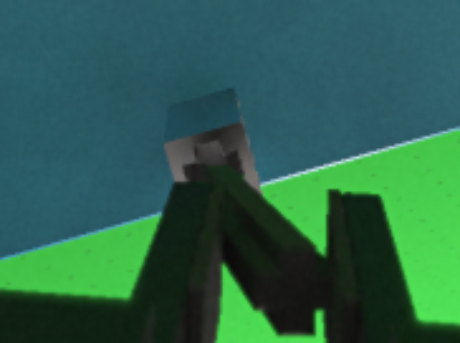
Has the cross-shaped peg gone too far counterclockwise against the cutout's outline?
No
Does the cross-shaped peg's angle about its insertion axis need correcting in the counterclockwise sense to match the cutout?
Yes.
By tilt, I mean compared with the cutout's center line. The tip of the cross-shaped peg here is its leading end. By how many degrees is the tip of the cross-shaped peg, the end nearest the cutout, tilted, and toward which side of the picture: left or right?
7° to the left
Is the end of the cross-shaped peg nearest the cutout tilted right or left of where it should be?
left
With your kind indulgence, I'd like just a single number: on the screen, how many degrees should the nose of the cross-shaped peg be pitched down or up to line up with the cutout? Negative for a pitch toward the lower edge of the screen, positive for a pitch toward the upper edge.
+6°
